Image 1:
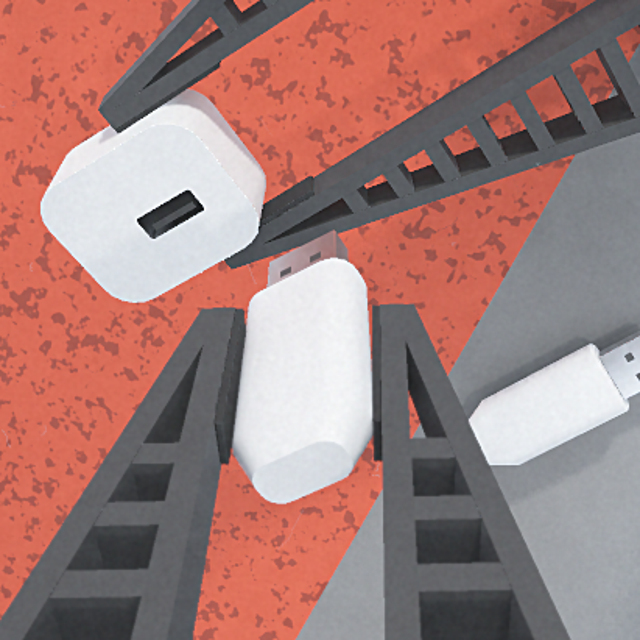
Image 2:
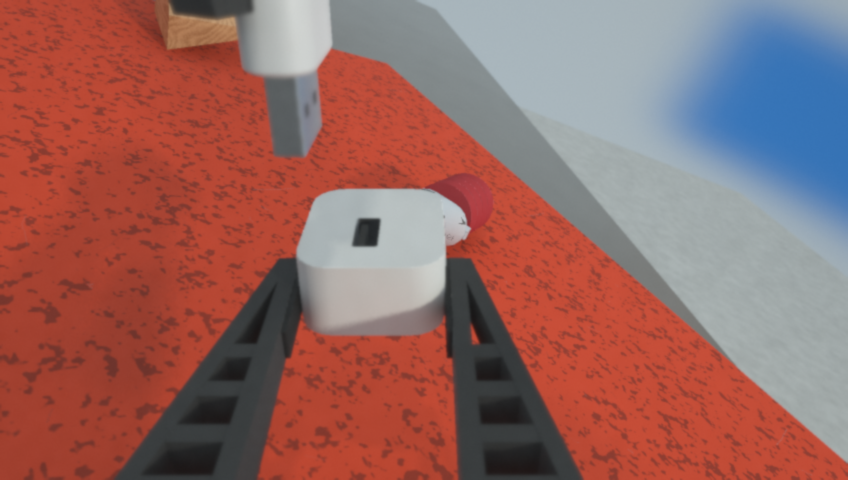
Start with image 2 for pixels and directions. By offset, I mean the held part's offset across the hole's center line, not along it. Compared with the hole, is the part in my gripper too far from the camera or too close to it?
It's too close to the camera.

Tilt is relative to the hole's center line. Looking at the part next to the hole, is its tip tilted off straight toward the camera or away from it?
Its tip is tilted off away from the camera.

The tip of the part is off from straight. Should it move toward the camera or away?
toward

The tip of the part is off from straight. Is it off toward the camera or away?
away

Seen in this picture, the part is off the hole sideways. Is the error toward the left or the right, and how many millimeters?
Toward the left, 10.4 mm

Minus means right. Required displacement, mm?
-10.4 mm

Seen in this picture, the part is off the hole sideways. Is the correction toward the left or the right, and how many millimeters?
Toward the right, 10.4 mm

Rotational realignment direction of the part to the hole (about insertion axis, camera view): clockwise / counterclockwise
counterclockwise

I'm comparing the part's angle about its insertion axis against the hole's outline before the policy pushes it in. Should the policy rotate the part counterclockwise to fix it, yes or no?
Yes.

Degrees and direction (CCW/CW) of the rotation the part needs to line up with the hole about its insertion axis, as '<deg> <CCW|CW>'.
3 CCW

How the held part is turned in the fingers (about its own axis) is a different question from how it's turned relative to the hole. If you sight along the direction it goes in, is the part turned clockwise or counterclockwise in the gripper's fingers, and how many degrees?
Counterclockwise, 27 degrees
